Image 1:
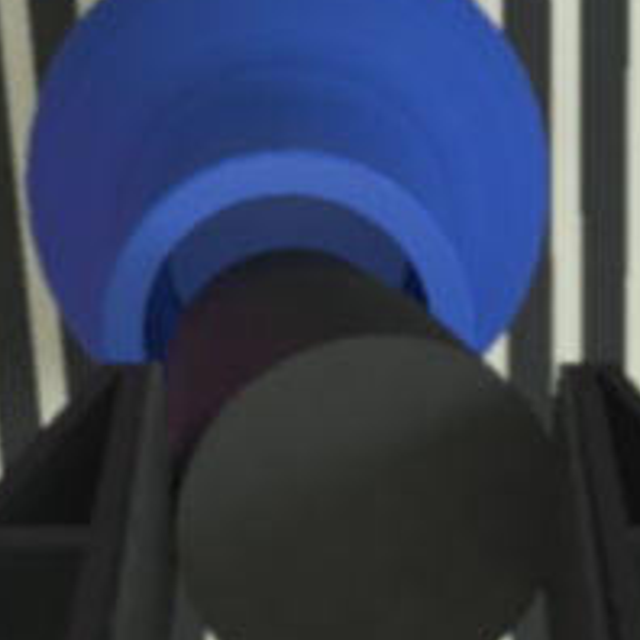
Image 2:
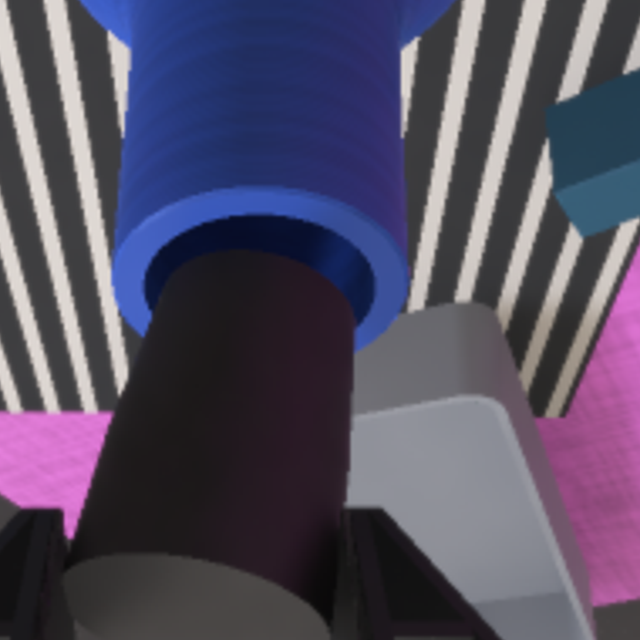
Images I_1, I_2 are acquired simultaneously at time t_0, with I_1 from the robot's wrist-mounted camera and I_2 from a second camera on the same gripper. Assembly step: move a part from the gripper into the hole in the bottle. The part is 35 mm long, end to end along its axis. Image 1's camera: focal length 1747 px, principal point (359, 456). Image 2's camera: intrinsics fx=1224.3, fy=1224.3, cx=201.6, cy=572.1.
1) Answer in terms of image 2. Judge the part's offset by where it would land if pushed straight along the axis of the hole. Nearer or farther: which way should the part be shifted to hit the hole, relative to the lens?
Farther
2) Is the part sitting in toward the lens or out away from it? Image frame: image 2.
in
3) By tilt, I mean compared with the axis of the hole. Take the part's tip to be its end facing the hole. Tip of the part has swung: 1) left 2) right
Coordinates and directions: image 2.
2
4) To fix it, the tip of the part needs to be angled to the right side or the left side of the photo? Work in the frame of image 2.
It needs to be angled to the left side.
